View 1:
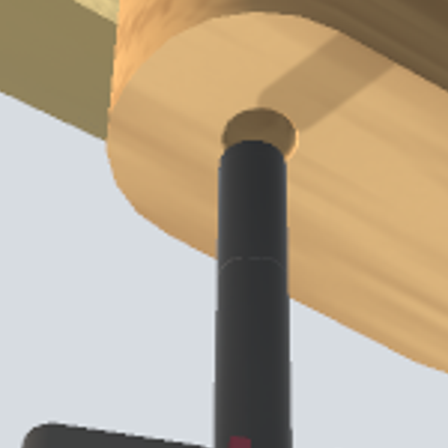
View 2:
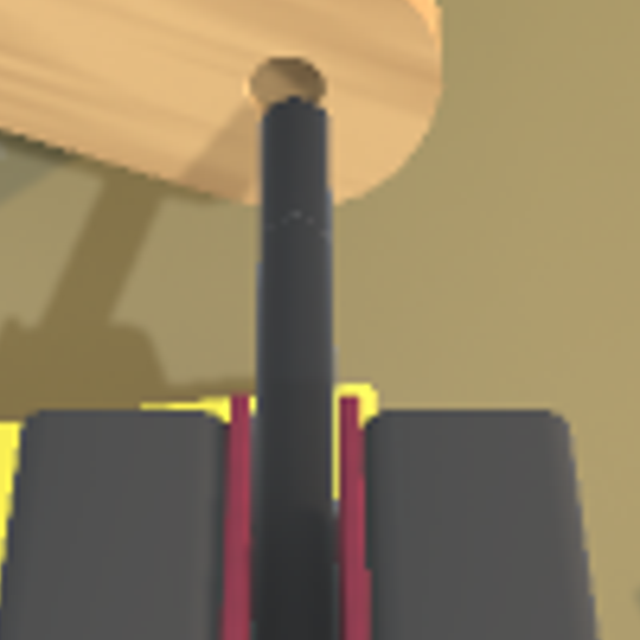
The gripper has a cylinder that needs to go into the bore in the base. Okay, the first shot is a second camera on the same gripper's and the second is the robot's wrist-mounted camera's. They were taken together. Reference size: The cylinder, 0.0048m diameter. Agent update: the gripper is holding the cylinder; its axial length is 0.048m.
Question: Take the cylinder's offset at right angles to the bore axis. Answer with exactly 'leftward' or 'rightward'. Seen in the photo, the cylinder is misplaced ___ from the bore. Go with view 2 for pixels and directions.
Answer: rightward
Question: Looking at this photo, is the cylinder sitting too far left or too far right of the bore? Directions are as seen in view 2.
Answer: It's sitting too far right.
